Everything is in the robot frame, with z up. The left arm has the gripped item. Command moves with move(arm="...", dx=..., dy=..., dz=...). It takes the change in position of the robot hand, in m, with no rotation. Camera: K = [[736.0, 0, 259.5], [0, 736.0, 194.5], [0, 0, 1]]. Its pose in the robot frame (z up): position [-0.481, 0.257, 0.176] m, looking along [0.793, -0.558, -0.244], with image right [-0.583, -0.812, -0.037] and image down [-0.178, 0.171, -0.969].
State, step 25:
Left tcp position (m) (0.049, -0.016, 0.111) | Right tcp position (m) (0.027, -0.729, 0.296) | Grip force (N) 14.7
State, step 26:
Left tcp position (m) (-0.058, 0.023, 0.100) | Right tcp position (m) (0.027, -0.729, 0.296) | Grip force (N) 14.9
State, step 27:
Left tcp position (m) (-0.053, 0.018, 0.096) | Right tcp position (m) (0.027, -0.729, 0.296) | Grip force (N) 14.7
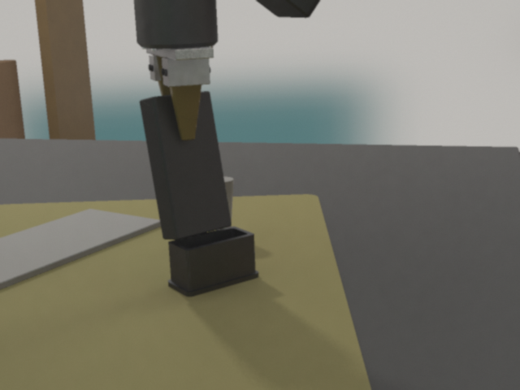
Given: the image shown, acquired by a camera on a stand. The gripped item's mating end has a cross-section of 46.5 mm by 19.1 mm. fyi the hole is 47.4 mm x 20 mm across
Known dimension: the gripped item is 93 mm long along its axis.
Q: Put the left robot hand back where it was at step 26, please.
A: move(arm="left", dx=-0.005, dy=0.005, dz=0.004)
